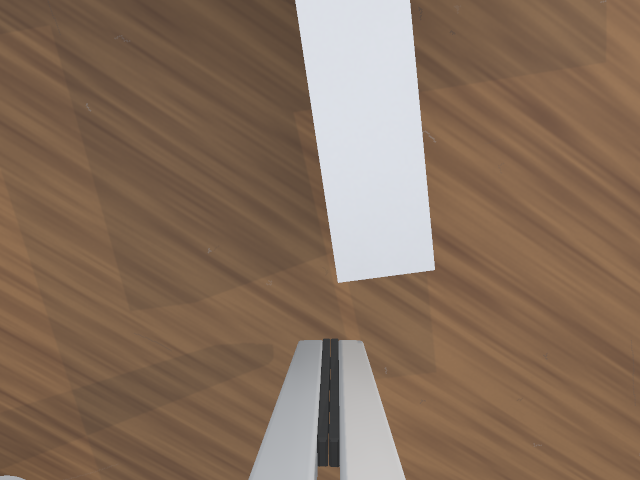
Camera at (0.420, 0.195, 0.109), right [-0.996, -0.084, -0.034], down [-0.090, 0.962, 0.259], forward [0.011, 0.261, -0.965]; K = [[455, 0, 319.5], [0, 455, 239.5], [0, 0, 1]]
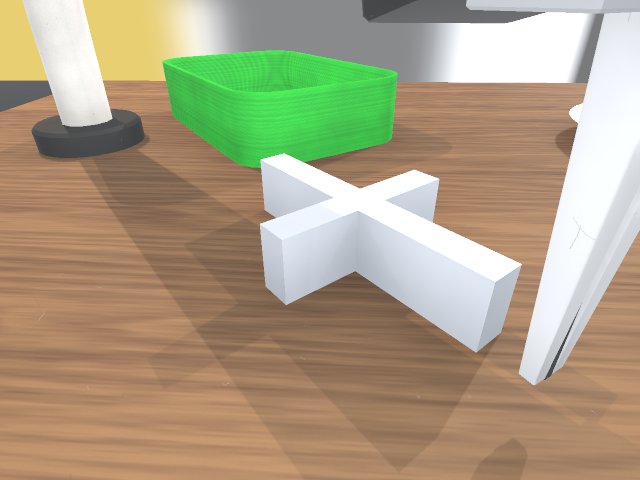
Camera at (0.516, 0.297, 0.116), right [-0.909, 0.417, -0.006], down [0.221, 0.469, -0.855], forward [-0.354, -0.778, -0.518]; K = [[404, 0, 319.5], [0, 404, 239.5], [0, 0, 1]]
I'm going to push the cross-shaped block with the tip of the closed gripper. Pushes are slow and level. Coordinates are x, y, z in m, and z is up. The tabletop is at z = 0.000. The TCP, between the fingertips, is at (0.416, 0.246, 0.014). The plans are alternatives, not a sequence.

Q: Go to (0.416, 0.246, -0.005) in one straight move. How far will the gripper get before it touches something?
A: About 0.015 m

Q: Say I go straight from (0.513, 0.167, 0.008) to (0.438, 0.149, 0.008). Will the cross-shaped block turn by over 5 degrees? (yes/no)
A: no

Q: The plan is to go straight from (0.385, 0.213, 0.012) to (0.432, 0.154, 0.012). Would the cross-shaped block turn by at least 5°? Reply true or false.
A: true

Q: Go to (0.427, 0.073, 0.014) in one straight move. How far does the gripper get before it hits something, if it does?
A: About 0.021 m

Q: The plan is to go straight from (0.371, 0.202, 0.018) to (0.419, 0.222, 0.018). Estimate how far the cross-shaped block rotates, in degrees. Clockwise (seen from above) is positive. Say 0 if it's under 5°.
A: 16

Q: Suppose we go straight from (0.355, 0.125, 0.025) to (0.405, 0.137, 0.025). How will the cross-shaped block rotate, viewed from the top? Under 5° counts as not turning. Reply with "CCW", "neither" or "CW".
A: neither

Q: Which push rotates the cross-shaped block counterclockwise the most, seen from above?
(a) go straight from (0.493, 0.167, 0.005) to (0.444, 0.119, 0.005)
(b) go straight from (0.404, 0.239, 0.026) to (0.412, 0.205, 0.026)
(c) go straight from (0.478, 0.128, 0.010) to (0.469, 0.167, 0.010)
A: (c)

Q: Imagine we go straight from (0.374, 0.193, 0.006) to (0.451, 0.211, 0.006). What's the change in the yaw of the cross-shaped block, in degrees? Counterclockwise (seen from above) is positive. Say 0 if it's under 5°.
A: -36

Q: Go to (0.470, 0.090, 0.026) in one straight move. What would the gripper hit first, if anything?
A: The cross-shaped block

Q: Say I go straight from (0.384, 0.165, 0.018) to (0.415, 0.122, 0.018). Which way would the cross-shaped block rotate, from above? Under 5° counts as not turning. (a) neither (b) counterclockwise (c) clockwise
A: b

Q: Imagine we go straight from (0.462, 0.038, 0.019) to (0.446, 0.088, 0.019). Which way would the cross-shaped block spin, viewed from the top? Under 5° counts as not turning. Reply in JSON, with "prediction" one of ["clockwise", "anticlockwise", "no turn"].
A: {"prediction": "no turn"}

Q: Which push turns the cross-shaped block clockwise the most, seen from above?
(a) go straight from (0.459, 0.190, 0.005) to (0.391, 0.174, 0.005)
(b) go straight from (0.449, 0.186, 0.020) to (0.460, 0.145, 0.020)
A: (b)
